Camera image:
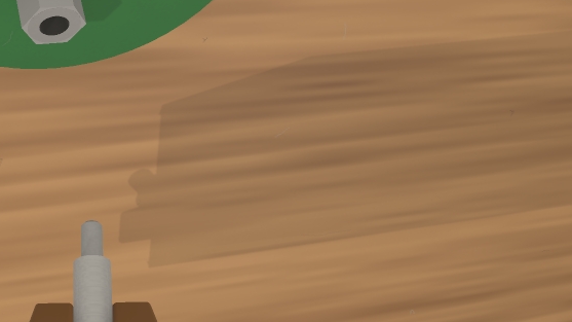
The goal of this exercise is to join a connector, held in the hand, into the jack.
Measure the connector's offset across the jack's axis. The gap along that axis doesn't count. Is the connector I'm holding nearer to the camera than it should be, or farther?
It's farther than it should be.
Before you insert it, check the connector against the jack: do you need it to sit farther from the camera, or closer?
Closer
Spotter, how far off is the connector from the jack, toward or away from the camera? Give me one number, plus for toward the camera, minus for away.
-45 mm
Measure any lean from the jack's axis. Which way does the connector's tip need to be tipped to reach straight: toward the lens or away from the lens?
Toward the lens, by 12.2°.
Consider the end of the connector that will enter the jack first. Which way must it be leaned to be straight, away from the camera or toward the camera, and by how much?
Toward the camera, 12.2°
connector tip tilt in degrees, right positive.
9.4
